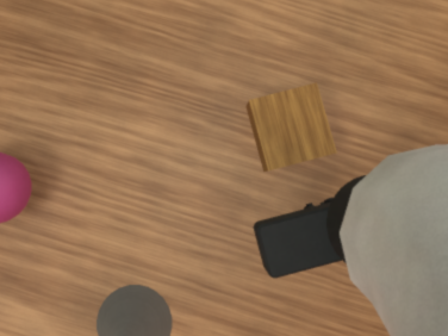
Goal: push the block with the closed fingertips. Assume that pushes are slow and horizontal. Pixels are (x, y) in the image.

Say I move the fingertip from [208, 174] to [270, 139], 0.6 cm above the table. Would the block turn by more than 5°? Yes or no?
No
